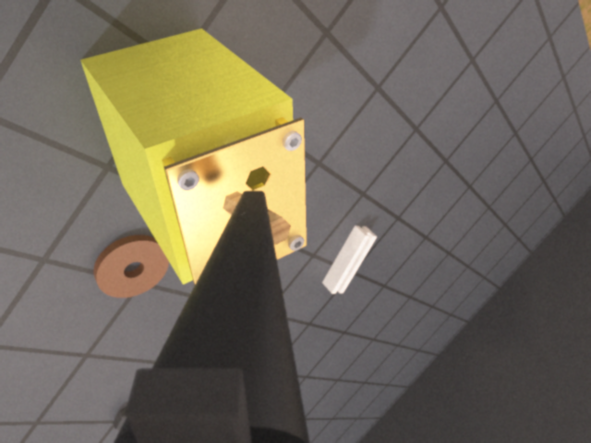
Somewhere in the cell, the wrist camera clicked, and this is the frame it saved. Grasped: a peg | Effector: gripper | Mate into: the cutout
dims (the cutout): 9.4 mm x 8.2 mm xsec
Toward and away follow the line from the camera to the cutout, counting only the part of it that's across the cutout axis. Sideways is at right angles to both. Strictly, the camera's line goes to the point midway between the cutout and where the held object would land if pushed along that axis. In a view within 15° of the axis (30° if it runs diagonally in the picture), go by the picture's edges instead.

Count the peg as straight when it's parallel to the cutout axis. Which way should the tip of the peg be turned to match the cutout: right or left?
Right
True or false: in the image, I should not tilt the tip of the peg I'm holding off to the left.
True
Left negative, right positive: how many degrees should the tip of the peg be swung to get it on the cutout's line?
10.4°
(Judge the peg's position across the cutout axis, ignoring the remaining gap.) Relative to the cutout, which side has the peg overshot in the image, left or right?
Left
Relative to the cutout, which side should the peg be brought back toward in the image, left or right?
Right
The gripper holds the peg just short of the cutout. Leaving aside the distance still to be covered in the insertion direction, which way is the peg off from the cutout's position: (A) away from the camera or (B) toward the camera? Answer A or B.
B
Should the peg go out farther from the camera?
Yes
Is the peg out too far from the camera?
No
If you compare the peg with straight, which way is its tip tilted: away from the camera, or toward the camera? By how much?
Away from the camera, 12.8 degrees
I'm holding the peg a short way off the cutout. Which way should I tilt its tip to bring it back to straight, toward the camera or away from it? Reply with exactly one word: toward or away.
toward
